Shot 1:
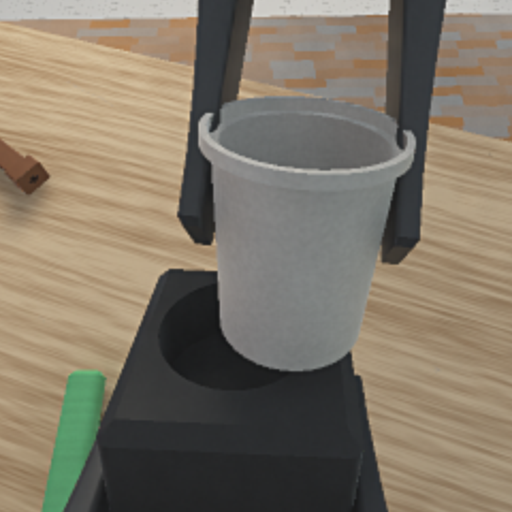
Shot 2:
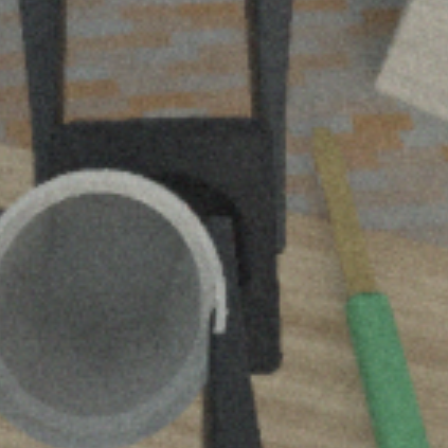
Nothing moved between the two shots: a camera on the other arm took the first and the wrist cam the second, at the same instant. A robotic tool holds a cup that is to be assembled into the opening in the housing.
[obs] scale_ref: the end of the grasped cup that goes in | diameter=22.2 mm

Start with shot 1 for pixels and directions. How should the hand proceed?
Shift the cup 9 mm left and 3 mm away from the camera. Then slide it straight in.

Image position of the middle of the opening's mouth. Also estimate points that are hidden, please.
[237, 328]

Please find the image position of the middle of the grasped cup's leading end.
[290, 316]

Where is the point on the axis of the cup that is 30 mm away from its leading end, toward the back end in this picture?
[305, 141]

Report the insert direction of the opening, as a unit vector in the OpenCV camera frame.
[-0.05, 0.89, 0.44]

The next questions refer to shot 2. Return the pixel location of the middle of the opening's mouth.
[170, 259]

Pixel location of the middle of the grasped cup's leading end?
[113, 249]

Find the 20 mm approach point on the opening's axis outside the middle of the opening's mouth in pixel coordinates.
[176, 291]

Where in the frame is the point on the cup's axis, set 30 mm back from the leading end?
[97, 301]

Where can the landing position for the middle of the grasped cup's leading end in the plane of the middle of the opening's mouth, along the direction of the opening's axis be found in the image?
[114, 242]

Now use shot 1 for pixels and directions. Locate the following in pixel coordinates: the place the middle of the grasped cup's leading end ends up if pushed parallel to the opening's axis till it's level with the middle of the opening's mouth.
[288, 342]

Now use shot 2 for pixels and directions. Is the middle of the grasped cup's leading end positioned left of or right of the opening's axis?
left

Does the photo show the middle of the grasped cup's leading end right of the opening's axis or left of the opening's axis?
left

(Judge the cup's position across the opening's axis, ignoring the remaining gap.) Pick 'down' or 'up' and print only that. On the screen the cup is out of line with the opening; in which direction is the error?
up

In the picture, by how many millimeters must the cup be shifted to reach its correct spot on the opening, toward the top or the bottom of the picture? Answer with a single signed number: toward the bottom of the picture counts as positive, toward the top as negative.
+3 mm
